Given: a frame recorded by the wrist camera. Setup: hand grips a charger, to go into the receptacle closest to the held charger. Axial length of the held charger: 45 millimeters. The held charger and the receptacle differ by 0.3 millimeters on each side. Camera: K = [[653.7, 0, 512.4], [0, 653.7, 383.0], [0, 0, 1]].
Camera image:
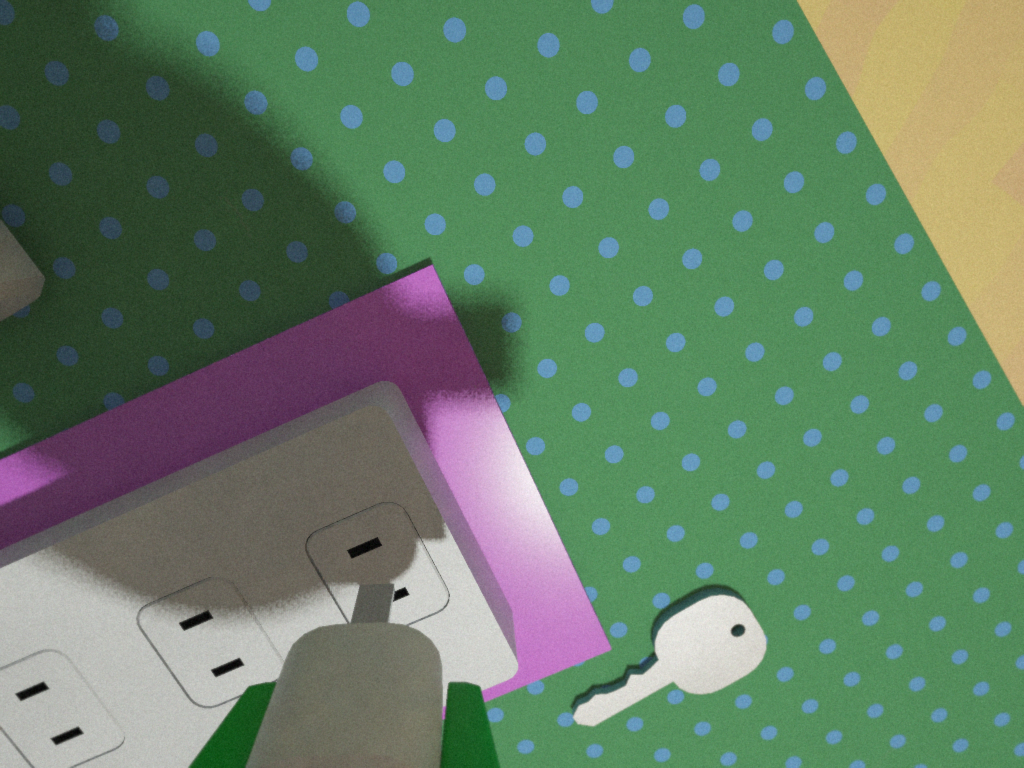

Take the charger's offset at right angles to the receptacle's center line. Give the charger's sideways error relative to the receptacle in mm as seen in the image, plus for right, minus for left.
+2.1 mm

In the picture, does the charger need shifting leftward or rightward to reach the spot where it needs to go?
It needs shifting leftward.

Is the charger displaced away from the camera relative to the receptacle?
Yes

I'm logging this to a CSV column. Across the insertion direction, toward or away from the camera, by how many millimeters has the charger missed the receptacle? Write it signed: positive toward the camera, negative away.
-0.6

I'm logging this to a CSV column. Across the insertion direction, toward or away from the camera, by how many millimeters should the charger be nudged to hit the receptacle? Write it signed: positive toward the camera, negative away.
0.6

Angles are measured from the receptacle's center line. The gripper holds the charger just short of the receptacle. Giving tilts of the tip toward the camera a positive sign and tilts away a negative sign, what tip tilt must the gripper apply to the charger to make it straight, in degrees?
-3°

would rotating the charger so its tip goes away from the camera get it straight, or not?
yes

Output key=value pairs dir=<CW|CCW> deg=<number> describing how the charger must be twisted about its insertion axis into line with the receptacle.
dir=CCW deg=24

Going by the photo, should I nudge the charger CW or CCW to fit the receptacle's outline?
Nudge it 24° CCW.
